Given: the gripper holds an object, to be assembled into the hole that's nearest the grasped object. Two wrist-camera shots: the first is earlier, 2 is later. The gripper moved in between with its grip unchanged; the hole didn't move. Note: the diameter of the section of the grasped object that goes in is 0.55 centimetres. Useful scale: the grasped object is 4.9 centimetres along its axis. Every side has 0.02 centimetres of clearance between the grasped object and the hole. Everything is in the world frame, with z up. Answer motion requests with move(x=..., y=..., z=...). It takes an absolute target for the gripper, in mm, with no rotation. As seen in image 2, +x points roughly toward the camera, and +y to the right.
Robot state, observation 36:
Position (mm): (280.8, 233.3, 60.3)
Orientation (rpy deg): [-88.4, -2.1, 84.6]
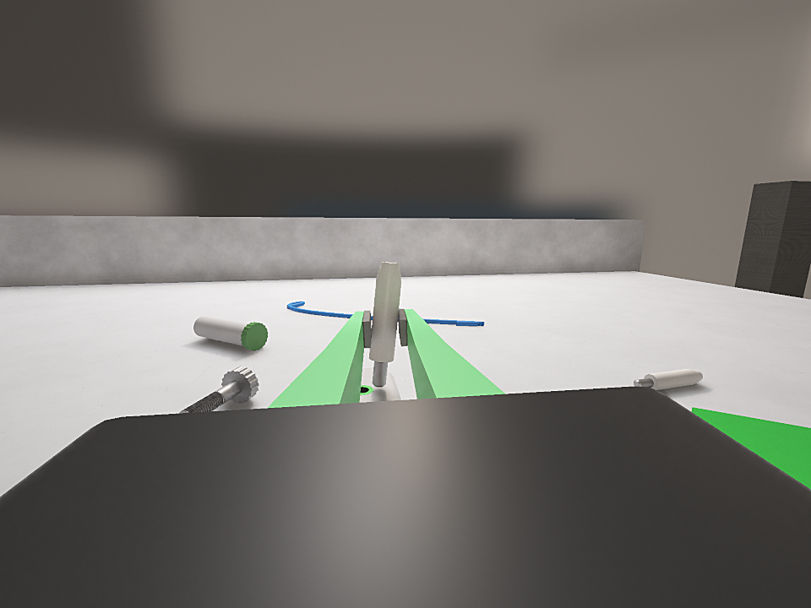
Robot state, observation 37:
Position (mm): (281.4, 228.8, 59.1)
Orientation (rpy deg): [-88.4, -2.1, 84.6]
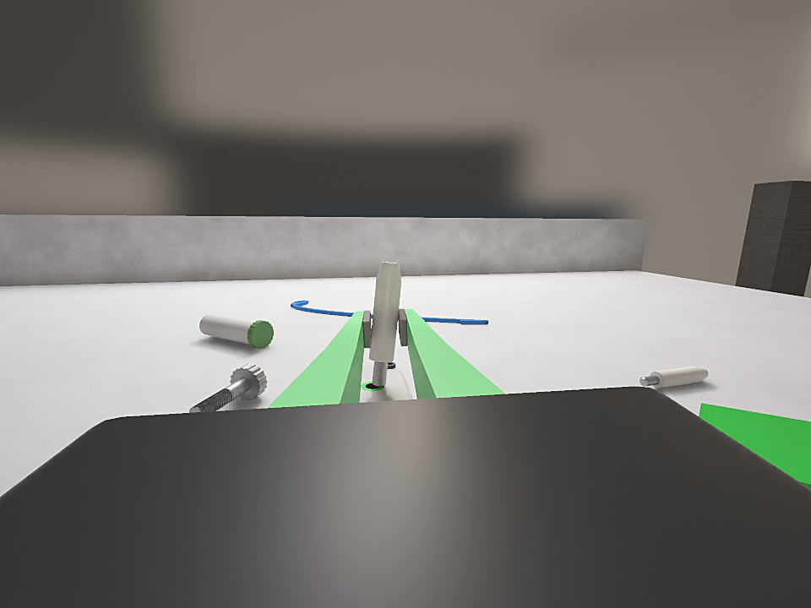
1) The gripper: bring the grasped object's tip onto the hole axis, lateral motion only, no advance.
move(x=280.7, y=226.4, z=59.1)
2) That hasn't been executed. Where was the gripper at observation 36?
(280.8, 233.3, 60.3)
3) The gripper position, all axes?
(281.4, 228.8, 59.1)
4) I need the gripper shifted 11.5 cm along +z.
move(x=281.4, y=228.8, z=174.1)
